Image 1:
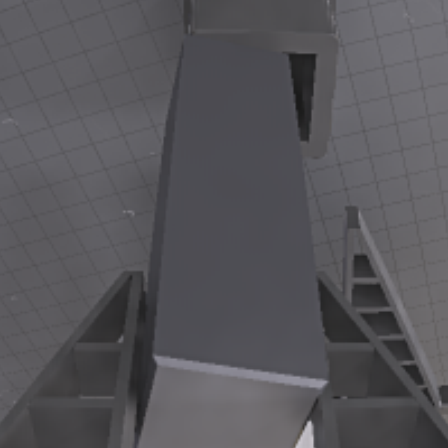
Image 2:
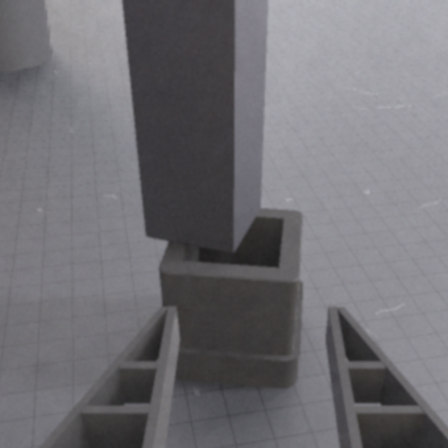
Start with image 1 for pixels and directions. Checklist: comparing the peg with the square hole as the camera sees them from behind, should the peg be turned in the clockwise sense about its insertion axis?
No
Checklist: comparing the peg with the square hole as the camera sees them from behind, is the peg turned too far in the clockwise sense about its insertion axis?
Yes
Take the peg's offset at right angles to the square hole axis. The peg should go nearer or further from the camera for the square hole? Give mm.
Further, 4 mm.
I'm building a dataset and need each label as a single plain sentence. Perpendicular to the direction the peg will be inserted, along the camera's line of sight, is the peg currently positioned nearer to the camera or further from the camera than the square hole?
It is positioned nearer to the camera.
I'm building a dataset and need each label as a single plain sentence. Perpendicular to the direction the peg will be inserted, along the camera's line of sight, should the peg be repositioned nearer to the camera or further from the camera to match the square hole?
It should be repositioned further from the camera.
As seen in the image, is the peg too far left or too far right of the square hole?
Too far left
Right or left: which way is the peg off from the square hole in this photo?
It's off to the left.
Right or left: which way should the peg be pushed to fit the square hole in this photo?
It should be pushed to the right.
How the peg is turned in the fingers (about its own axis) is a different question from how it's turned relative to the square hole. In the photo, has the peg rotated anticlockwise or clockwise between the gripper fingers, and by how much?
It has rotated 12° clockwise between the fingers.
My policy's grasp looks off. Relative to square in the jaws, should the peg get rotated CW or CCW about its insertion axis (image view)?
CCW
